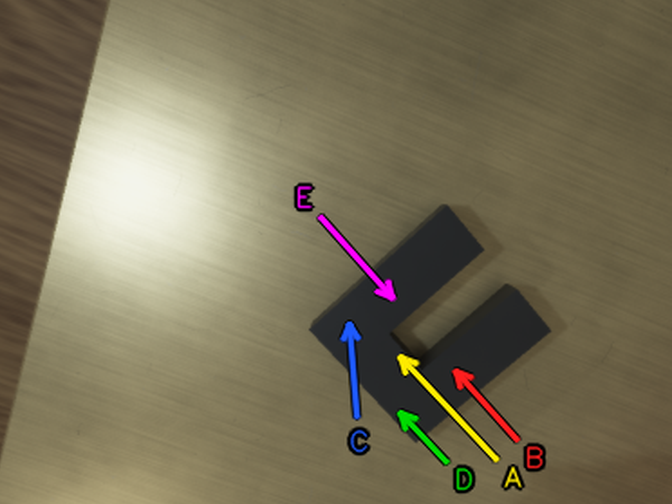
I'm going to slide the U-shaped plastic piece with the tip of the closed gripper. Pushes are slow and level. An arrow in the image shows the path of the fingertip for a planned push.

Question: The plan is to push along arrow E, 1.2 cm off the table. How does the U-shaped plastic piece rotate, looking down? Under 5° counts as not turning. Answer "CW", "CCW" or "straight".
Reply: straight
